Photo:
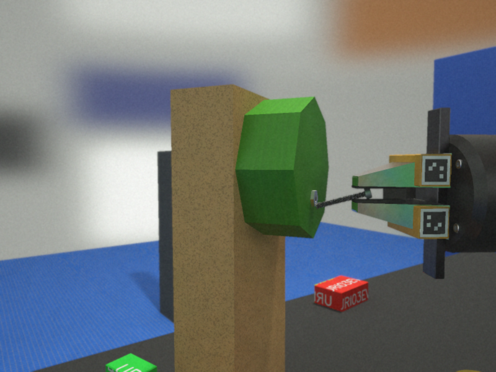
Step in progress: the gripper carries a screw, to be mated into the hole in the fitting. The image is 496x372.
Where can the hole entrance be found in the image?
[315, 198]
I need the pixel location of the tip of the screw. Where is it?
[315, 206]
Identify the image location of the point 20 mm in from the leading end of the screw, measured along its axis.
[349, 197]
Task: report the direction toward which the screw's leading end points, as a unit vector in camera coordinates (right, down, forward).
[-0.94, 0.26, 0.21]
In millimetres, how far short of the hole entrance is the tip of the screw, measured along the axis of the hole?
2 mm
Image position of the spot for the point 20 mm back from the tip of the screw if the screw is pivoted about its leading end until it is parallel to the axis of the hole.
[350, 207]
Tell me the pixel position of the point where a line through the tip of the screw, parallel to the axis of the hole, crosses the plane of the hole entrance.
[312, 206]
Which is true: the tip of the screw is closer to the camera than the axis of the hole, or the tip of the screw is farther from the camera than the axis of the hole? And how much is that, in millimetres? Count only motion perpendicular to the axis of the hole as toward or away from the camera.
Can't tell exactly from this view: somewhere between 14 mm closer and 2 mm closer. I'd look again from closer, or from another side.
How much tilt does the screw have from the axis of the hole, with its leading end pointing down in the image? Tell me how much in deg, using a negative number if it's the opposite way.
16.6
